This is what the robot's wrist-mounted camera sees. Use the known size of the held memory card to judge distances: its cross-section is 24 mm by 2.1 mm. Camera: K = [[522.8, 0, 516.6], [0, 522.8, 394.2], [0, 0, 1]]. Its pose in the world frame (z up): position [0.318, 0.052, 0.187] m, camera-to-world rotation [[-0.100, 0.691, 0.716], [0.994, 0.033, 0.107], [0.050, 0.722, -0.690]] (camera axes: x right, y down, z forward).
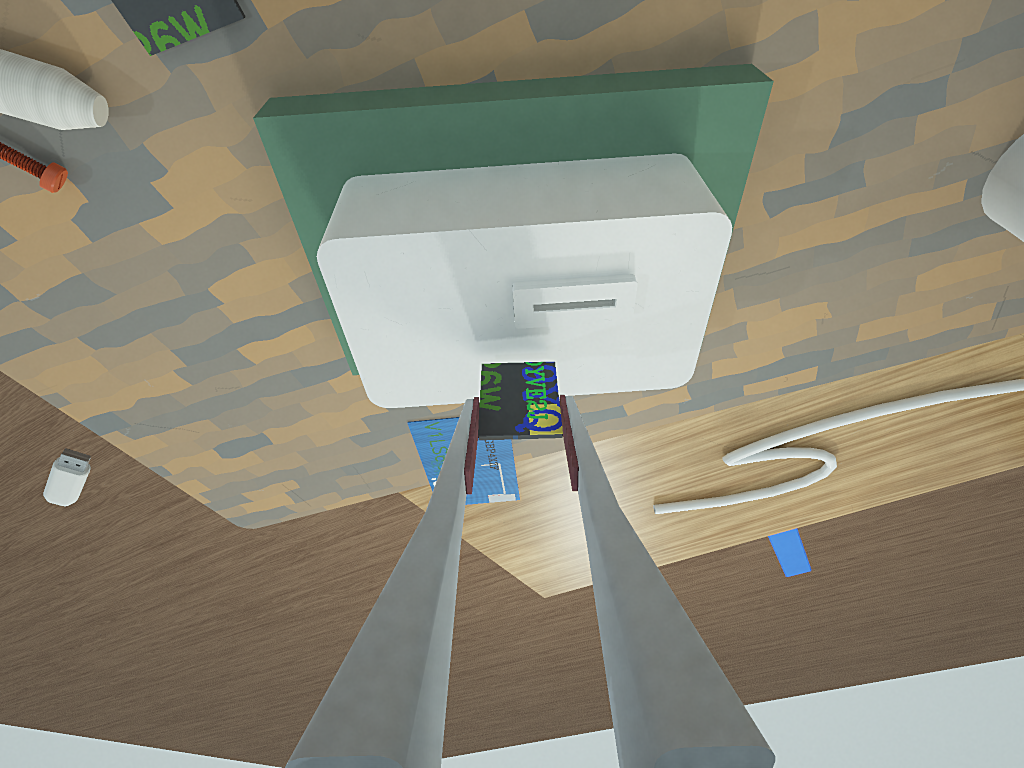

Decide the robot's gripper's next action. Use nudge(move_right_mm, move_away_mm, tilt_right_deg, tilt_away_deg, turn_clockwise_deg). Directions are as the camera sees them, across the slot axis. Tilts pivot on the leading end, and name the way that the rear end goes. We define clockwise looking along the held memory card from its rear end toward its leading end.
nudge(19.8, -19.9, 1, 3, -1)

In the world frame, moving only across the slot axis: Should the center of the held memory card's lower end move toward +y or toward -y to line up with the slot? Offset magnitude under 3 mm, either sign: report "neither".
+y

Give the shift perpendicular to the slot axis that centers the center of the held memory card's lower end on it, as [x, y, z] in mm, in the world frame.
[-24.1, 14.5, 0.0]

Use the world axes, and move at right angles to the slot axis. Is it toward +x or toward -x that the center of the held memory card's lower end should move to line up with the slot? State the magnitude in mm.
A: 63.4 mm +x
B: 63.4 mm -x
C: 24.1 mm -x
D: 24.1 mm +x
C

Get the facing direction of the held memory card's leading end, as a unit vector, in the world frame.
[0.05, 0.04, -1.00]

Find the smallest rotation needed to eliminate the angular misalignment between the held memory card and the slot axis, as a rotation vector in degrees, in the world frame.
[-2, 3, 0]
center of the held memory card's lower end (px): [518, 364]
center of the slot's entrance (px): [574, 305]
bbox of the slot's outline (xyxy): [533, 299, 615, 312]
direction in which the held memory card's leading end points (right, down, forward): [-0.02, -0.69, 0.73]

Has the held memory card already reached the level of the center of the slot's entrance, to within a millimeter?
yes
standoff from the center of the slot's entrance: 0.6 mm
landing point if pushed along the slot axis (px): [518, 363]
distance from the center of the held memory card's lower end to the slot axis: 28.1 mm
